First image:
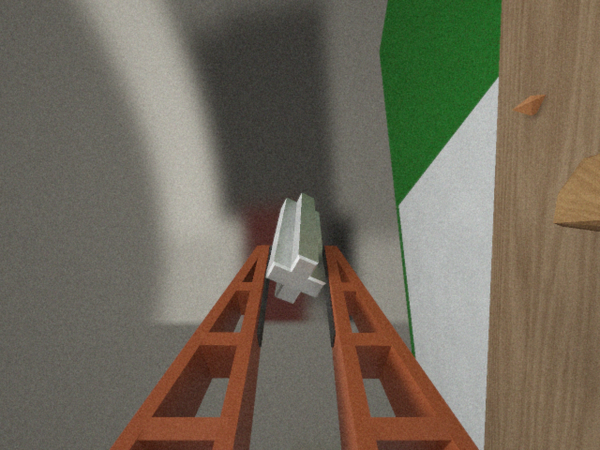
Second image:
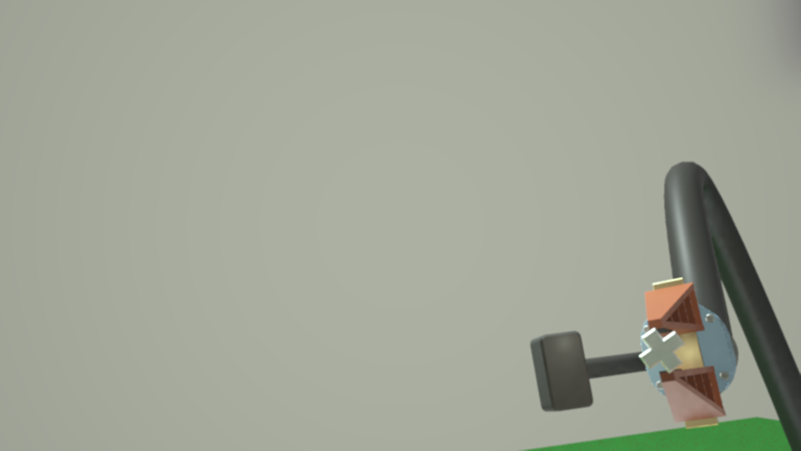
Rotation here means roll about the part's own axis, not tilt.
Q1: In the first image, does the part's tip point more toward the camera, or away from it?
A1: Away
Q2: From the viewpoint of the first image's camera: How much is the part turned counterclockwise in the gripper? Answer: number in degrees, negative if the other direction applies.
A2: -25
